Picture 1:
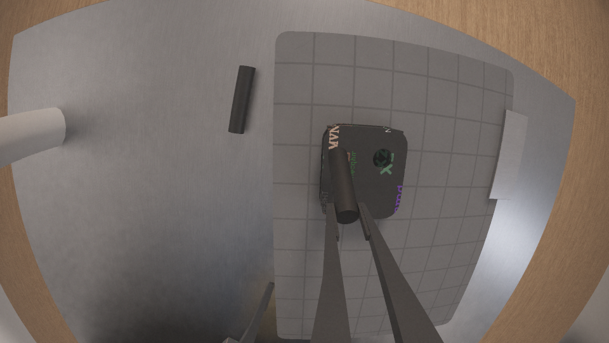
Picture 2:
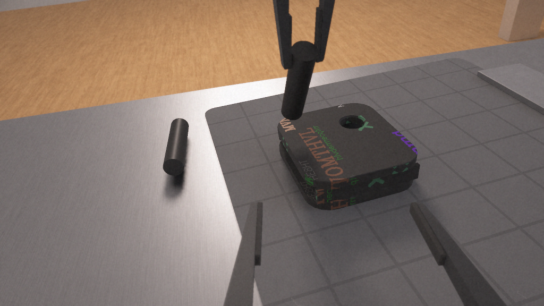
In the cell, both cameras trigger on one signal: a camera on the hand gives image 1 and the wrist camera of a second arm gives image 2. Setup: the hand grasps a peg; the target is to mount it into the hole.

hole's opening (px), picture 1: (382, 159)
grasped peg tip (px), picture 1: (337, 154)
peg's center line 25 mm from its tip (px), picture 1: (341, 177)
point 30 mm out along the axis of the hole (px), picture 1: (394, 168)
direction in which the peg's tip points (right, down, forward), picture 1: [-0.01, -0.70, 0.72]
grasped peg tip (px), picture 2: (291, 111)
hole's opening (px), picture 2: (352, 121)
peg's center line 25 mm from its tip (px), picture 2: (296, 89)
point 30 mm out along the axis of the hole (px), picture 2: (353, 83)
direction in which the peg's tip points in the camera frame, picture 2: [-0.07, 0.47, 0.88]
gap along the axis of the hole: 15.9 mm
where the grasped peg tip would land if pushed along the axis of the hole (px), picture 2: (293, 130)
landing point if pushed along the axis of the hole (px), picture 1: (334, 150)

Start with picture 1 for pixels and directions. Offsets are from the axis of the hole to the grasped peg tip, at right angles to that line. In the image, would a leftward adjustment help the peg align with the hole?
No

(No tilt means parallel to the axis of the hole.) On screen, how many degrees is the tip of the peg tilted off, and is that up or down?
29°, up

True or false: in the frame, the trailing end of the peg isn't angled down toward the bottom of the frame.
False

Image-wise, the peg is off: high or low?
High
